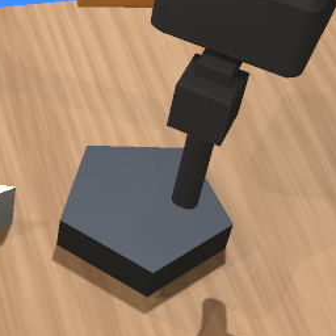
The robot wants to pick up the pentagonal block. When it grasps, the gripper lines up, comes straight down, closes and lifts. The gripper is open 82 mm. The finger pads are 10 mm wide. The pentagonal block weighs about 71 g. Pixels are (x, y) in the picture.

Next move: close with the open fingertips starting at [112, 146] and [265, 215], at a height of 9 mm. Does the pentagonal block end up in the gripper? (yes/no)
no
